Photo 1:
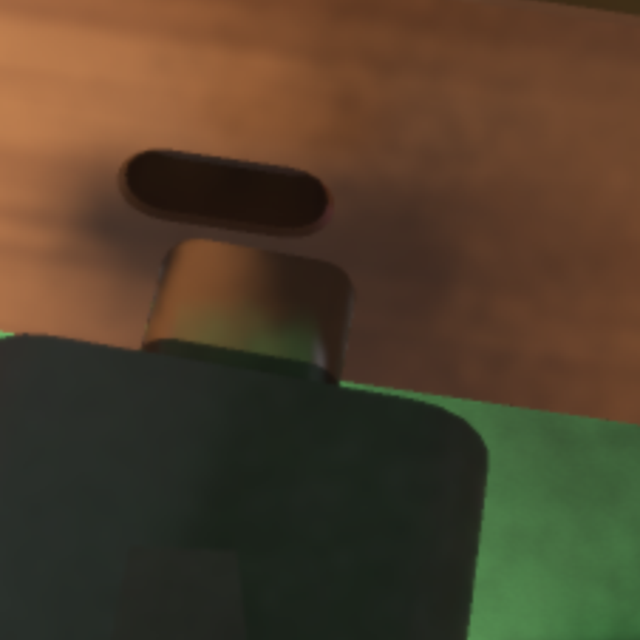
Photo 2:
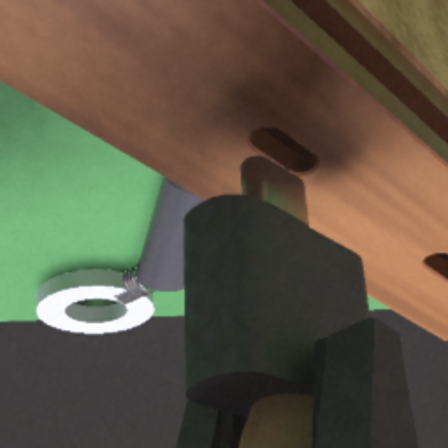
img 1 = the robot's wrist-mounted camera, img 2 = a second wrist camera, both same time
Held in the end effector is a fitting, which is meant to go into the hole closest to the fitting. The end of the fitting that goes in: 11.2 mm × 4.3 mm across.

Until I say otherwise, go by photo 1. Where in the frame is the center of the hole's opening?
(225, 194)

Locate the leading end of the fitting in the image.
(260, 273)

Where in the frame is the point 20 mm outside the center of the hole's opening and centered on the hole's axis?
(180, 468)

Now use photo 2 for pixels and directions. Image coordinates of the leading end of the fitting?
(273, 174)

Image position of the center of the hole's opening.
(284, 152)

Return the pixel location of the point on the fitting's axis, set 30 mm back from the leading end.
(288, 374)

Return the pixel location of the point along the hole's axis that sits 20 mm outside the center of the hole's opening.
(289, 269)

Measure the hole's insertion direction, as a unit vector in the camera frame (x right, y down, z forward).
[-0.06, -0.87, 0.49]

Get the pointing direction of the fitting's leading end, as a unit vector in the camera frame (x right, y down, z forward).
[-0.09, -0.88, 0.46]

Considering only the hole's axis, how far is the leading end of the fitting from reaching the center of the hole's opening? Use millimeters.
5.6 mm

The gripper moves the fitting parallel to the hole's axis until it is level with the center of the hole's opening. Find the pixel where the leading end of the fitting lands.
(272, 143)

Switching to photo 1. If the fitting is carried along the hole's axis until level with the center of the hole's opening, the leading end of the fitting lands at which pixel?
(270, 202)

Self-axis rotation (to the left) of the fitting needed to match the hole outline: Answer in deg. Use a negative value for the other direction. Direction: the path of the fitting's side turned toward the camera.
-1

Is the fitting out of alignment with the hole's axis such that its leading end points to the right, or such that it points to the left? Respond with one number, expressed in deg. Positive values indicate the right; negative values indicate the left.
3

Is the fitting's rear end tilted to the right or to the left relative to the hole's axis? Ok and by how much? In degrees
left, 3 degrees

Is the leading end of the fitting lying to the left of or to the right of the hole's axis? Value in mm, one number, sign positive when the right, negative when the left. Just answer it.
2.7

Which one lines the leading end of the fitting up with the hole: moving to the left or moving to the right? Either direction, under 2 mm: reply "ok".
left

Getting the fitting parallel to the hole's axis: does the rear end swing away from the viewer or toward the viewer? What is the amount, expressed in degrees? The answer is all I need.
0 degrees

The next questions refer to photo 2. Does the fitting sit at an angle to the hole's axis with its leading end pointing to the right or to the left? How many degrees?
left, 2 degrees

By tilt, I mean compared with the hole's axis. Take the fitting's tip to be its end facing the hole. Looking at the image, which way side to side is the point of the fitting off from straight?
Left

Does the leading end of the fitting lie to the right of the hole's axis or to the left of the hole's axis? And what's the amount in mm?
left, 1.7 mm

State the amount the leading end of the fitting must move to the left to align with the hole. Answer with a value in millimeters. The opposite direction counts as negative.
-1.7
